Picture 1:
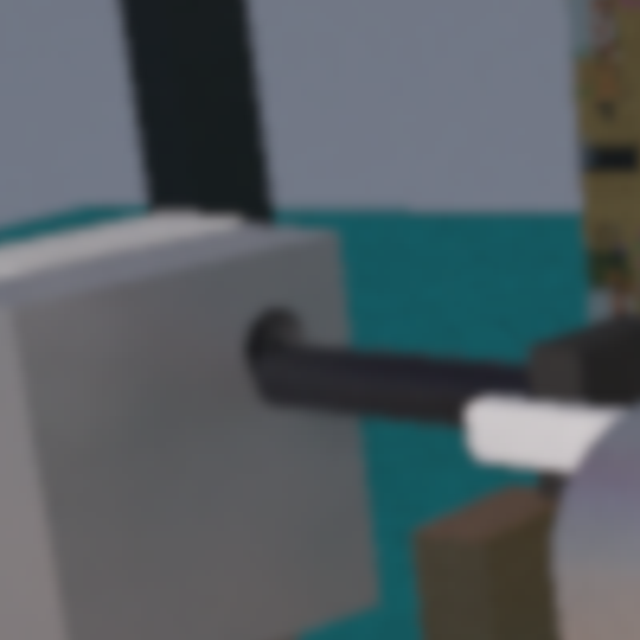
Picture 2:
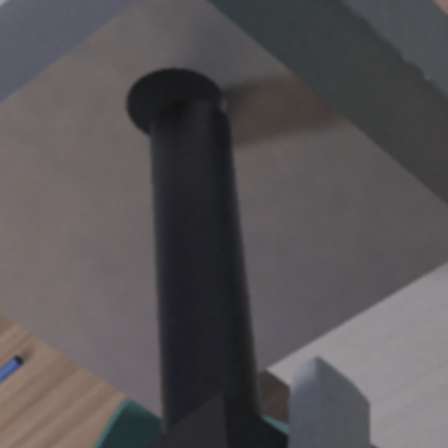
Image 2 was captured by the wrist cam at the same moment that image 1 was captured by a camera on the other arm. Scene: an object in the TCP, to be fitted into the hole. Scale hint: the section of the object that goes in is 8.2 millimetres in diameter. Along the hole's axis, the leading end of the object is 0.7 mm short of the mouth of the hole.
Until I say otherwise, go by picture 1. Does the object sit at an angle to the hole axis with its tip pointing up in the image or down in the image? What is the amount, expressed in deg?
2° down
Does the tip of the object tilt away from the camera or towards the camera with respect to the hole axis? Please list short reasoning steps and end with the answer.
Tip at (277, 374)
50 mm back along its center line: (602, 406)
If it were straight, that would be at (565, 418)
The difference has a component of 37.8 px away from the camera
At about 6.3 px/mm, that's 37.8 / 6.3 = 6.0 mm
Its rear end leans asin(6.0 / 50) = 7° that way, so its tip points towards the camera
=> towards
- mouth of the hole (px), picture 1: (276, 348)
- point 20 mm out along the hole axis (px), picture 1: (383, 363)
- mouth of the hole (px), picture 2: (176, 106)
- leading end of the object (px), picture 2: (190, 131)
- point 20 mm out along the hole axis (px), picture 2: (164, 251)
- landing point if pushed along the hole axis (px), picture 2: (190, 127)
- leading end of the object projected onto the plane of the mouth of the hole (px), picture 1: (274, 373)
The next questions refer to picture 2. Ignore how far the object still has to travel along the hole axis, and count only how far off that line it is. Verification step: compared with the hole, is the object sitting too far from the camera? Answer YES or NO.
YES
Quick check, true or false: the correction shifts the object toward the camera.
True
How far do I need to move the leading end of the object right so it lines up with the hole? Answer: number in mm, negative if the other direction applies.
-1.6
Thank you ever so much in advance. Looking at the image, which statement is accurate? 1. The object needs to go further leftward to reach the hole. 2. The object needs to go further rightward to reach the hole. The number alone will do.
1
